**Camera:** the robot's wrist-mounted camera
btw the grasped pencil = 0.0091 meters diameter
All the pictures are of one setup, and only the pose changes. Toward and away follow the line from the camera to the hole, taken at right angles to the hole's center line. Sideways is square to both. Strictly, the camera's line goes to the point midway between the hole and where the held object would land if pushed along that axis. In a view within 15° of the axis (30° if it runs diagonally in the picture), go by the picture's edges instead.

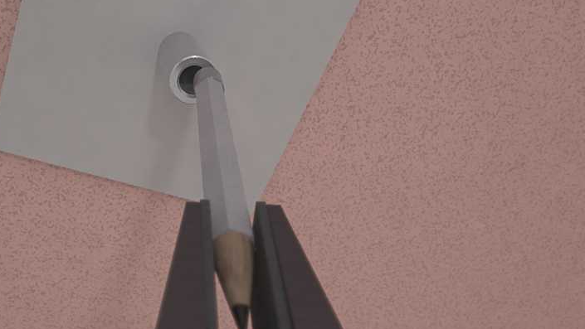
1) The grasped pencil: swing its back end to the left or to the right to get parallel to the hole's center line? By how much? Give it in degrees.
7 degrees right
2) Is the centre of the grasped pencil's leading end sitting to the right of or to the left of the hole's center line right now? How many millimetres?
3.7 mm right
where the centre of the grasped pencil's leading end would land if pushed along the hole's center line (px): (206, 78)

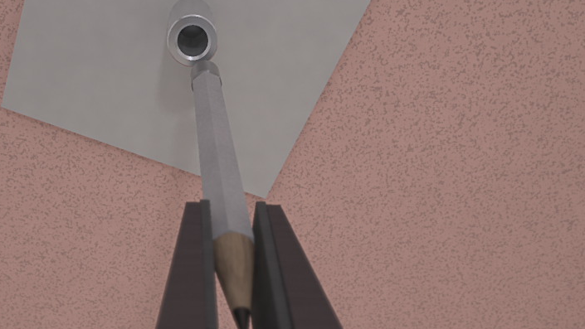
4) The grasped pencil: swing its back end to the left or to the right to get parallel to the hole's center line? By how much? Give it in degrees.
0 degrees
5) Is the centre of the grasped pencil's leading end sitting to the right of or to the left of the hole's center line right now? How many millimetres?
2.7 mm right
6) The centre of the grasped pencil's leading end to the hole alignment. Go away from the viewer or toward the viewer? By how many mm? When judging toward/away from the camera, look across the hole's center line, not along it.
9.6 mm toward
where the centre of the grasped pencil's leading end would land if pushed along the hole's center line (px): (204, 71)

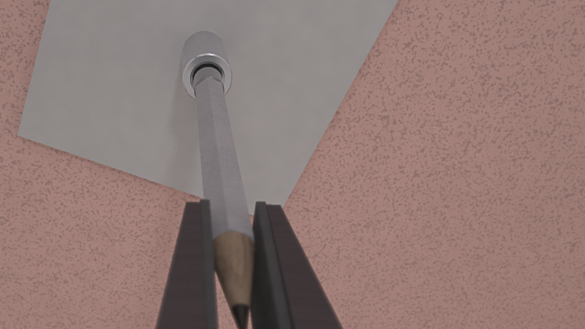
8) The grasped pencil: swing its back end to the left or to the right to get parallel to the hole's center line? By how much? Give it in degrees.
0 degrees
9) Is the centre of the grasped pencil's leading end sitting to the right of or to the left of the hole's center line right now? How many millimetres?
0.0 mm
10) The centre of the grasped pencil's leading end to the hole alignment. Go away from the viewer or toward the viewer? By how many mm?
0.0 mm
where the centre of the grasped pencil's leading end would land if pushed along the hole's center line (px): (207, 79)
